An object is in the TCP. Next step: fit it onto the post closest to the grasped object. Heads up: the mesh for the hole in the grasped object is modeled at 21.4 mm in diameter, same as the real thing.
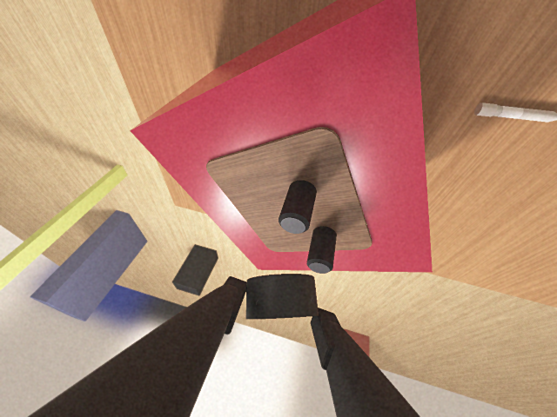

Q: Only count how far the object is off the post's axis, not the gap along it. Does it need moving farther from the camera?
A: Yes.
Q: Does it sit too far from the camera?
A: No.
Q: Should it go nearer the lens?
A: No
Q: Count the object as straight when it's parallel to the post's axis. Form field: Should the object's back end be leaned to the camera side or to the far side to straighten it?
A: The back end should be leaned 16° to the camera side.
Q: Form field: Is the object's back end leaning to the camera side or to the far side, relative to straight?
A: The back end leans 16° to the far side.
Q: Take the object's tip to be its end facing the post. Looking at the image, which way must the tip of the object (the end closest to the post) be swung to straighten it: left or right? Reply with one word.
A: right
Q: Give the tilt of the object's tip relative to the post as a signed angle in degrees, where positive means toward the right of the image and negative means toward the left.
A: -19°
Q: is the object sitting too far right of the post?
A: yes
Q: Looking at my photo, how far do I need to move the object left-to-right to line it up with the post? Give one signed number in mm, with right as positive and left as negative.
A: -1.0 mm
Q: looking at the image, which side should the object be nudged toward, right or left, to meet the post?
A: left
